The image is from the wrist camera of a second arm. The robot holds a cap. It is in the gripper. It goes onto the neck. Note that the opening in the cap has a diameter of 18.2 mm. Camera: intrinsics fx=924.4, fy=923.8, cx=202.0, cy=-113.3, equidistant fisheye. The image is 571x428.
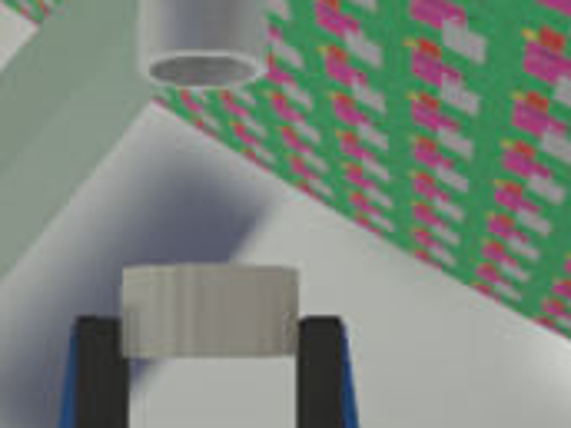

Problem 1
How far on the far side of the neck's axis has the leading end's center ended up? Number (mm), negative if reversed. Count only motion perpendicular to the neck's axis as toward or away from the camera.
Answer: 9.3
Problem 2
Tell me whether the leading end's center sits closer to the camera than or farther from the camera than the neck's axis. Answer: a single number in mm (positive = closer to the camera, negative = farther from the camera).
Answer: -9.3
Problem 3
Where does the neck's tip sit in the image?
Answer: (202, 72)
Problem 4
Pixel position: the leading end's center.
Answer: (210, 271)
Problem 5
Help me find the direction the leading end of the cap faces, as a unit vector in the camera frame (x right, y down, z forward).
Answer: [0.00, -0.88, 0.47]
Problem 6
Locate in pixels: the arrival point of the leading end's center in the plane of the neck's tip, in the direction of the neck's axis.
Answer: (209, 91)
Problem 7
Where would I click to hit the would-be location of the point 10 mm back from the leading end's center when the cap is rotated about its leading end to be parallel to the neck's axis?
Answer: (210, 345)
